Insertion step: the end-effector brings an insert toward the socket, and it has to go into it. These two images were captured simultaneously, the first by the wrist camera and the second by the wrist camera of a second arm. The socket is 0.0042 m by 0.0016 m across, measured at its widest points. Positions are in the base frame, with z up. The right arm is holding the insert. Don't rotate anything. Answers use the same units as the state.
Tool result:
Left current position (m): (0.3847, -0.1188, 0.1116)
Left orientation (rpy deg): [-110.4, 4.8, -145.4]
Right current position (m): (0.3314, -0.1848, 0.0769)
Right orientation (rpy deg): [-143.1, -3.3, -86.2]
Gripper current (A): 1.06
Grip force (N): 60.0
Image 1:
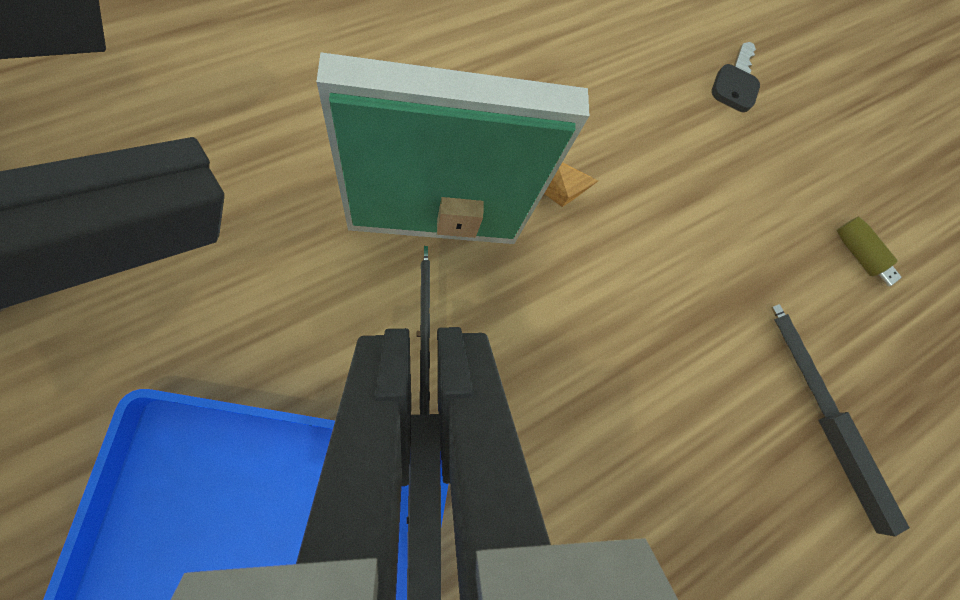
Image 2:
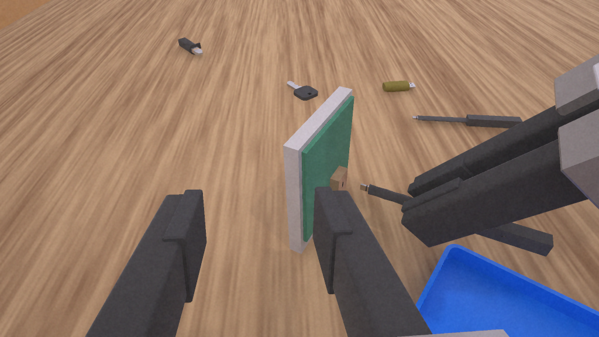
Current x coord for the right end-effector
0.3314
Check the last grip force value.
60.0 N
